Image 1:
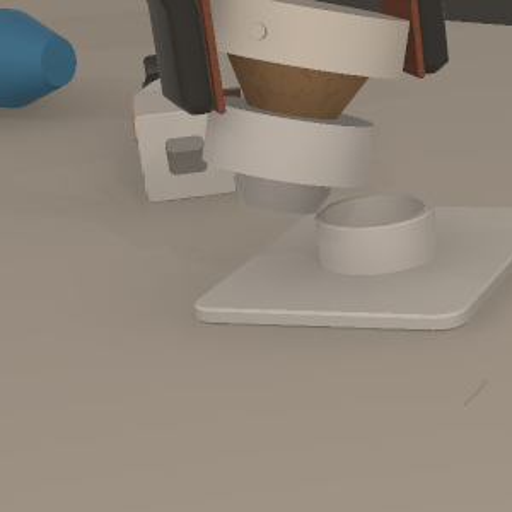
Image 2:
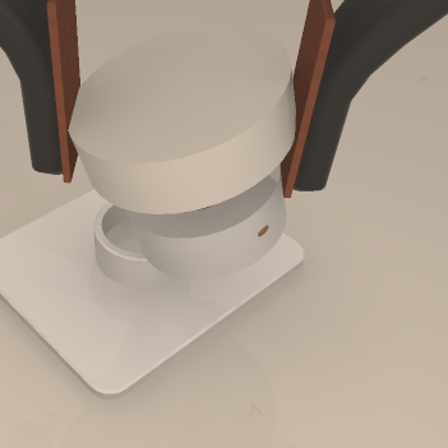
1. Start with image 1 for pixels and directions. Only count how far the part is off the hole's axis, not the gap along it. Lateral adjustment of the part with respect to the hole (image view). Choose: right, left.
Right
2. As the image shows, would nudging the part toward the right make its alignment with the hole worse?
No
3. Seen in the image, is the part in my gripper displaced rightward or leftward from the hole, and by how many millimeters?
Leftward, 16.9 mm
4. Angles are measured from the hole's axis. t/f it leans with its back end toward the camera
false
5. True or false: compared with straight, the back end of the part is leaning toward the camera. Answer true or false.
false
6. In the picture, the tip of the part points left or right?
left
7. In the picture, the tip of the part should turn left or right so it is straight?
right
